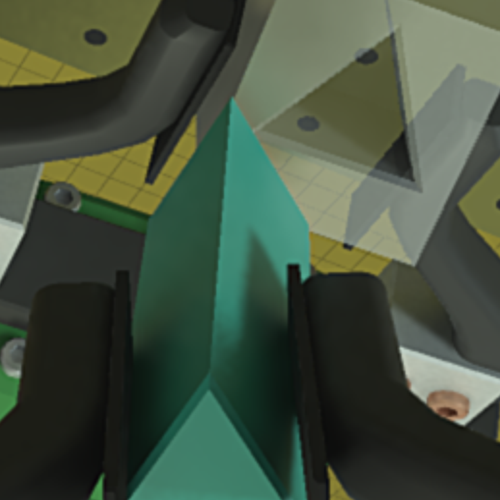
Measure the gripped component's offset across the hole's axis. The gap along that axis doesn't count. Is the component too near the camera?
No
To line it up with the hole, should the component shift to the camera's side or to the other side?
the camera's side
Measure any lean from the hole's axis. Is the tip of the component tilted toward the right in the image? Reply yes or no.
yes
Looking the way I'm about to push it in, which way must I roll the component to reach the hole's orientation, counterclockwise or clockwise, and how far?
Clockwise, 20°.
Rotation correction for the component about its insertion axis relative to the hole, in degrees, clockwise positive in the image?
+20
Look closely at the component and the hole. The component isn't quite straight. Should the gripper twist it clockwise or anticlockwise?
clockwise
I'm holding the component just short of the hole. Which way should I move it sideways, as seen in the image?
Right.
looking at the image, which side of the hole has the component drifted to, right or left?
left
